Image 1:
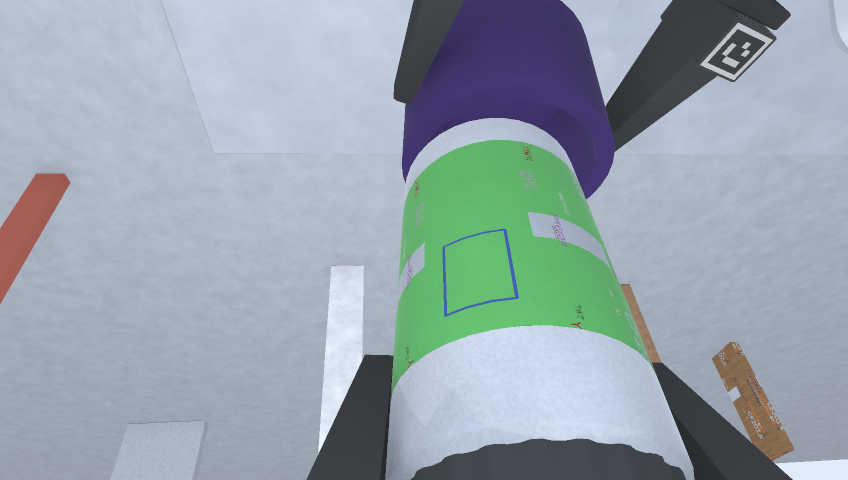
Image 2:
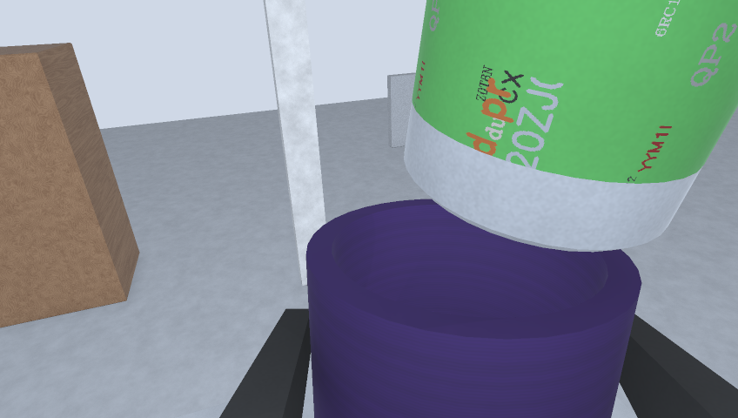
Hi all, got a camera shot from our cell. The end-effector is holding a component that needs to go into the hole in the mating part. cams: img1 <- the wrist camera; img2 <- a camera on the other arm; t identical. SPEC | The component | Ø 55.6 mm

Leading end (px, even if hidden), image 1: (488, 191)
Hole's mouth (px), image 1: (505, 169)
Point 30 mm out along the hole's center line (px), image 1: (512, 236)
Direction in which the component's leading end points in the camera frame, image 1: [0.01, -0.66, 0.75]
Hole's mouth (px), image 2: (461, 244)
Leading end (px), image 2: (526, 178)
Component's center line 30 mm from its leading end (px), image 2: (572, 37)
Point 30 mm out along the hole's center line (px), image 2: (470, 124)
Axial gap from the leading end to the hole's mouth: 18.7 mm
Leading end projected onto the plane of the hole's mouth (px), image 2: (516, 255)
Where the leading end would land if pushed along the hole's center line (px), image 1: (485, 150)

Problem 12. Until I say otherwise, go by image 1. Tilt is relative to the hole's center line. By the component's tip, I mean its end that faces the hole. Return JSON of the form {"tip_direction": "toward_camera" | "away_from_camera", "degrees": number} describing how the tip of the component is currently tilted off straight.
{"tip_direction": "away_from_camera", "degrees": 15}

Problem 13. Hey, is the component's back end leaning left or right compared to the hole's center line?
Right

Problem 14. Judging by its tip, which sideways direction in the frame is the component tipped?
Left

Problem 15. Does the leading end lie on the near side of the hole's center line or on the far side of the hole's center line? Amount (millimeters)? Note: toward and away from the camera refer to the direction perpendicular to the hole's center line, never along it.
Near side, 11.5 mm

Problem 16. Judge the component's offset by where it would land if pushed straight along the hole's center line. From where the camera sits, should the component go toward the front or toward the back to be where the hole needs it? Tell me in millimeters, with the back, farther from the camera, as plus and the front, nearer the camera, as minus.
+11.5 mm

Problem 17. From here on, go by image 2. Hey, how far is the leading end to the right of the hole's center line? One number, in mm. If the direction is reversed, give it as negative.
13.1
